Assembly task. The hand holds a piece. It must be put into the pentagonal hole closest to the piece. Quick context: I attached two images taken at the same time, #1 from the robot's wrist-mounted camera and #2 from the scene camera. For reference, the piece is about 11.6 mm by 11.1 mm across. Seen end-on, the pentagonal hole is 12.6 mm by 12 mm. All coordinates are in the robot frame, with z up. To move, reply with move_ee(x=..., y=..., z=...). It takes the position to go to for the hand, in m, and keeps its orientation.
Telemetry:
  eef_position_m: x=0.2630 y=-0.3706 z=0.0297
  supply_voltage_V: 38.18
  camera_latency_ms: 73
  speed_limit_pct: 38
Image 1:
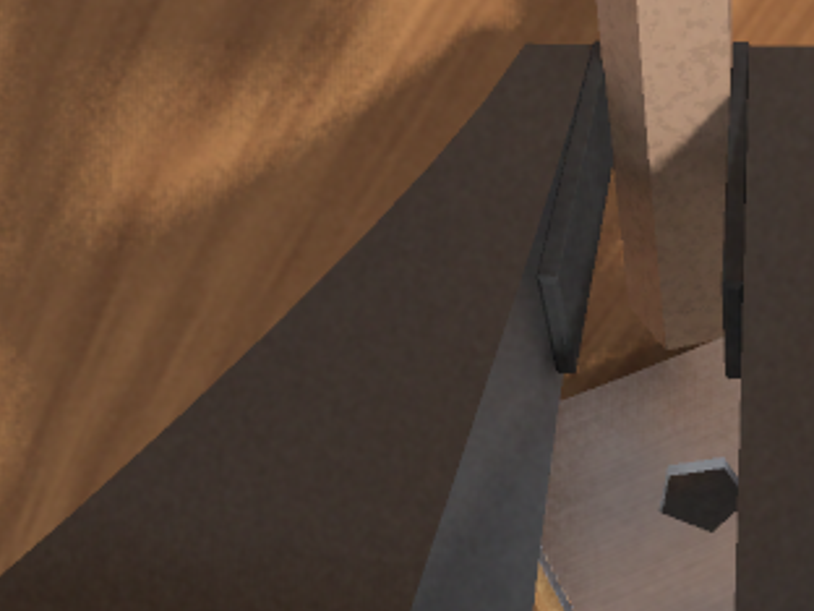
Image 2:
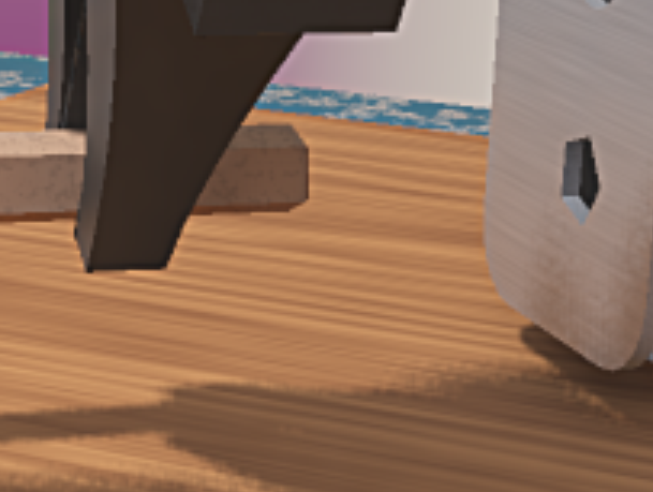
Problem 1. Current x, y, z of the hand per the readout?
x=0.2630 y=-0.3706 z=0.0297

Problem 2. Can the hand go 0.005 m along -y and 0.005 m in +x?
move_ee(x=0.2680, y=-0.3756, z=0.0297)

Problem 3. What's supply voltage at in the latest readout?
38.18 V
